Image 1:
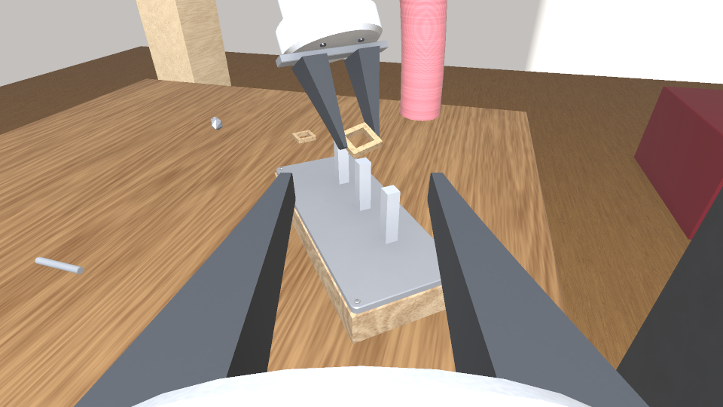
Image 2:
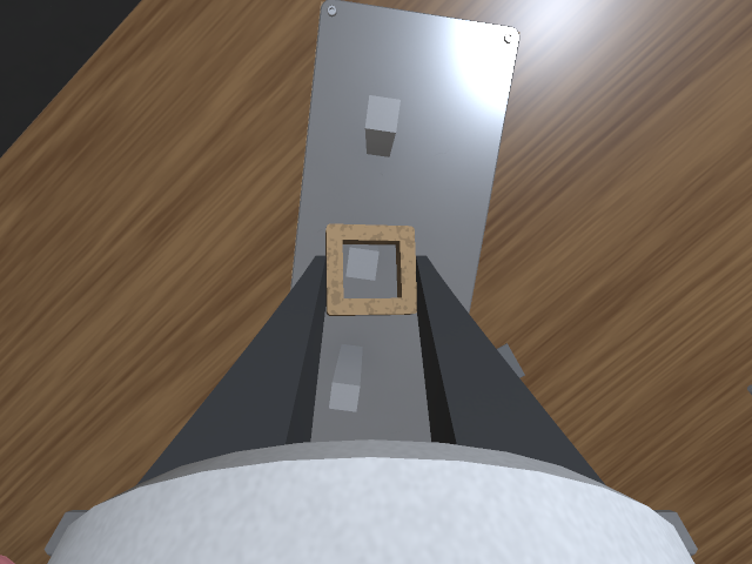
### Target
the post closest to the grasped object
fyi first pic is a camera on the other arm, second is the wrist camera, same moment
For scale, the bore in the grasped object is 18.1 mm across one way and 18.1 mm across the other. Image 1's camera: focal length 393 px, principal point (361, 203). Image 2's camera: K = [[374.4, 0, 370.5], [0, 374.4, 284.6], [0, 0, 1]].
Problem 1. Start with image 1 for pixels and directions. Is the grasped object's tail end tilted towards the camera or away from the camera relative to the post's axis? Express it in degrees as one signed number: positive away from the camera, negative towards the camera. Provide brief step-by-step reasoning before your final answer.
Leading end at (359, 142)
10 mm back along its center line: (359, 133)
If it were straight, that would be at (359, 131)
The difference has a component of 1.6 px towards the camera
At about 0.48 px/mm, that's 1.6 / 0.48 = 3.3 mm
Its tail end leans asin(3.3 / 10) = 19° that way, so its leading end points away from the camera
Answer: -19
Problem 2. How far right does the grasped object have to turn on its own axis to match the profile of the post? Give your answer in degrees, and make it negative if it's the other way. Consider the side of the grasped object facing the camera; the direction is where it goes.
-8
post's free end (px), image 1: (362, 161)
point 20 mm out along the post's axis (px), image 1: (362, 139)
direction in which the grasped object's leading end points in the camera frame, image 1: [0.00, 0.60, 0.80]
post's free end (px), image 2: (362, 264)
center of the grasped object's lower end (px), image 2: (369, 272)
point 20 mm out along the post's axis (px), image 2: (361, 270)
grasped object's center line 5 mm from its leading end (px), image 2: (372, 269)
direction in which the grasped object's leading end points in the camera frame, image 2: [-0.18, 0.14, 0.97]
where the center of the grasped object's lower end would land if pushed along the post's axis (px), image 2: (369, 266)
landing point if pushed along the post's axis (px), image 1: (359, 161)
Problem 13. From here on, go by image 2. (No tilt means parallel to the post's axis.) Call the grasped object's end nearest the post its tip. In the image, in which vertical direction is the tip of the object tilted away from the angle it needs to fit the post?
Down
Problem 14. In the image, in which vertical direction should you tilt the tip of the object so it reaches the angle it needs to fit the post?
Up
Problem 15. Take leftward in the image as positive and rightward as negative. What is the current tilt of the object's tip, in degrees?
10°
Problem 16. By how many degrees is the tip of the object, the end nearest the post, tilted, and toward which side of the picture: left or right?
10° to the left
